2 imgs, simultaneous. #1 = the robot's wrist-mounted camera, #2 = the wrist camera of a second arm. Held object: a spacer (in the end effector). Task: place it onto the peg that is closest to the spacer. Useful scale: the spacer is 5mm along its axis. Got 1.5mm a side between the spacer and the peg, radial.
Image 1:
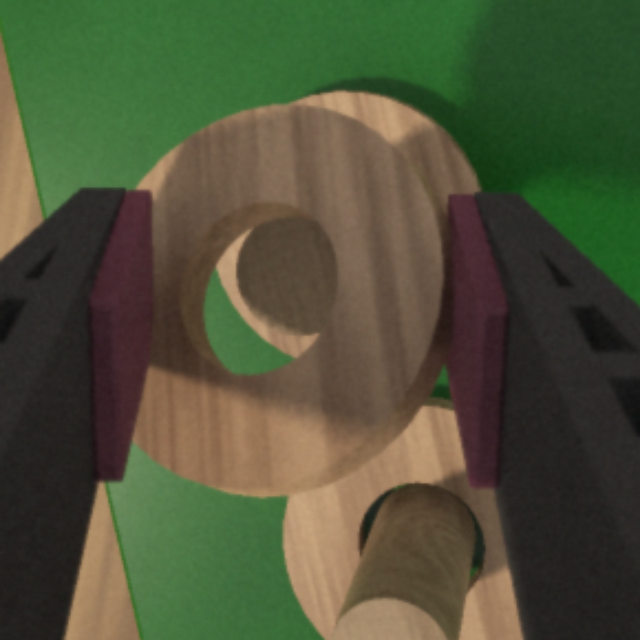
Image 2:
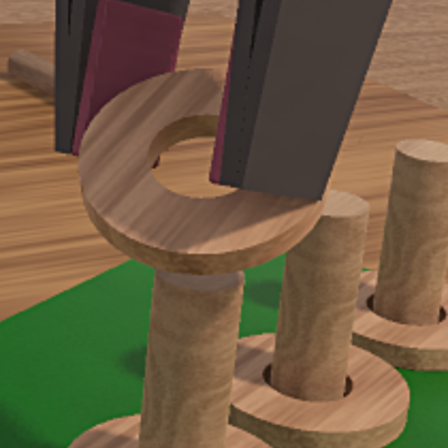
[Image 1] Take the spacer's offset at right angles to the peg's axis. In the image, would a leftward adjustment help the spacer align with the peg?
Yes
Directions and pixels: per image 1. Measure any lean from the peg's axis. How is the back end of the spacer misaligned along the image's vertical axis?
Tilted up
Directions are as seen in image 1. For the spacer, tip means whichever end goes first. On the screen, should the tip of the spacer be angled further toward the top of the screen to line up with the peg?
Yes
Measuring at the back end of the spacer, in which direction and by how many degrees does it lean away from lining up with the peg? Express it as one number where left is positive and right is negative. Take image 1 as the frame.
+15°
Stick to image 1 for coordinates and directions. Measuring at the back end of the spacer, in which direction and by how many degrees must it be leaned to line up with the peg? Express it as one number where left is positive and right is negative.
-15°
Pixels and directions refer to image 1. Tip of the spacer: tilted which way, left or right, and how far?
15° to the right
